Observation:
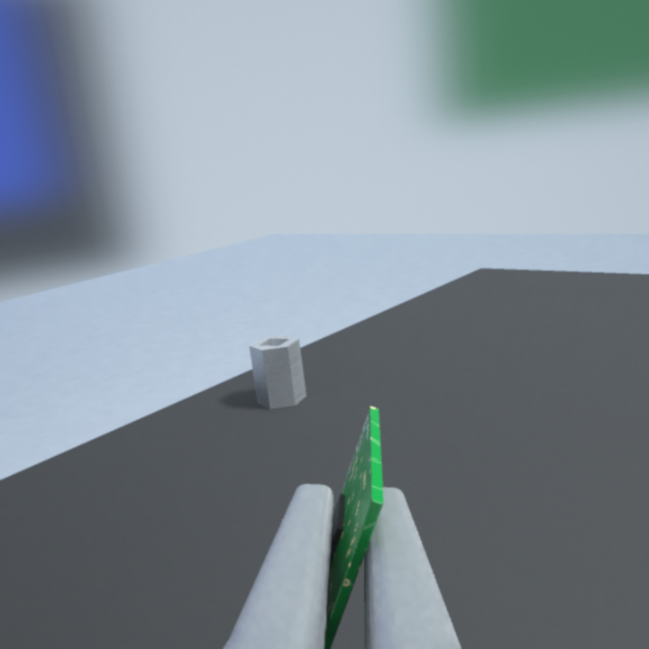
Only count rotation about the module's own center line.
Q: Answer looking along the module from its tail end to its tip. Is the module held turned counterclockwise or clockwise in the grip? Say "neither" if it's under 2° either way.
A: clockwise
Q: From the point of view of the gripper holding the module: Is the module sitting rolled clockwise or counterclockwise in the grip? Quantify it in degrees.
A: clockwise, 16°
